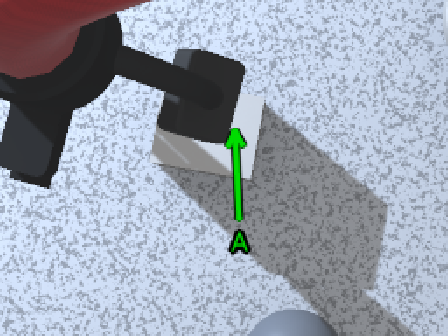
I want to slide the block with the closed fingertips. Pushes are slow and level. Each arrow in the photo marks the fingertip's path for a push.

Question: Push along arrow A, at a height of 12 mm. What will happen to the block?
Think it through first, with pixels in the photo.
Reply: The push goes from (239, 218) to (235, 131).
In the photo, it goes mostly up.
The center of mass is at (209, 132).
The push's line passes right of the center of mass.
Pushing up, right of the center of mass, turns it counterclockwise.
Answer: It slides, and turns counterclockwise by about 40° (seen from above).
